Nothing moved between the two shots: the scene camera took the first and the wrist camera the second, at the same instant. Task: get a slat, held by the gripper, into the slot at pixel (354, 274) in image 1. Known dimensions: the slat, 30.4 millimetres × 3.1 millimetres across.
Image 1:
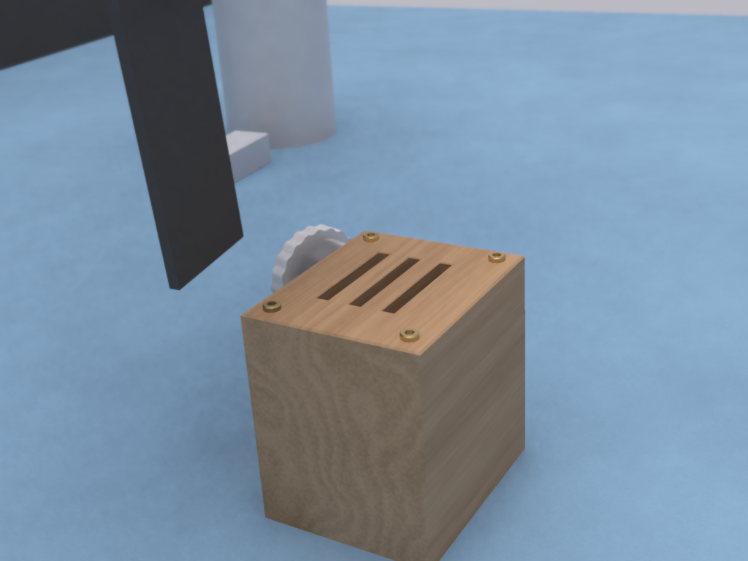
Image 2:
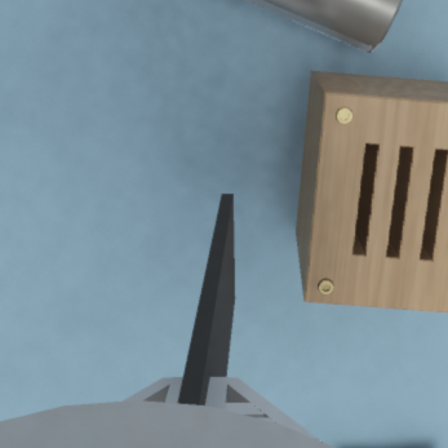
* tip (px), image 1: (208, 262)
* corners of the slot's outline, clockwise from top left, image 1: (316, 297), (378, 251), (390, 253), (328, 299)
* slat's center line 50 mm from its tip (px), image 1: (171, 75)
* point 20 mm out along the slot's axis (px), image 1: (349, 200)
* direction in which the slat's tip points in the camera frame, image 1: [0.10, 0.88, 0.47]
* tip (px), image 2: (228, 247)
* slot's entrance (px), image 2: (365, 200)
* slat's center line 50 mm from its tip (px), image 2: (212, 357)
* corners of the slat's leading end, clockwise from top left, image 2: (221, 193), (233, 193), (235, 298), (224, 298)
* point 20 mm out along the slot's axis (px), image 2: (377, 224)
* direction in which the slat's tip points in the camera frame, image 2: [0.01, -0.31, 0.95]
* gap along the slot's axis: 3.5 mm
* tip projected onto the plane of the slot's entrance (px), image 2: (229, 242)
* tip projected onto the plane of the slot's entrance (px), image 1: (210, 274)

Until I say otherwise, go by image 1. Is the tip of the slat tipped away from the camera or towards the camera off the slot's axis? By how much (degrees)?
away, 4 degrees

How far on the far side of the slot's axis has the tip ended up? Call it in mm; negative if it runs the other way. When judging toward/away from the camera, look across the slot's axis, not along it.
+9.6

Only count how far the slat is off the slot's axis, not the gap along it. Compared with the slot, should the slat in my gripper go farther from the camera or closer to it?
It should go closer to the camera.

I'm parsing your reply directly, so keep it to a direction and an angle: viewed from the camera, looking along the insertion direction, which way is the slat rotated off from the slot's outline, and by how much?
counterclockwise 5°

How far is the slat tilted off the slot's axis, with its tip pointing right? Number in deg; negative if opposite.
+3

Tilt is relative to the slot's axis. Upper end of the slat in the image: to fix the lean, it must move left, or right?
right

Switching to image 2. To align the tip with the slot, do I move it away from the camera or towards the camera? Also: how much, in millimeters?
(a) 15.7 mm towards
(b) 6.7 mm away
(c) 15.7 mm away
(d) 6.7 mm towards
d

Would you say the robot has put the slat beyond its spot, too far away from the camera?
Yes

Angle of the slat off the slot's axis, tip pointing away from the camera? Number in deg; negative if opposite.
-5
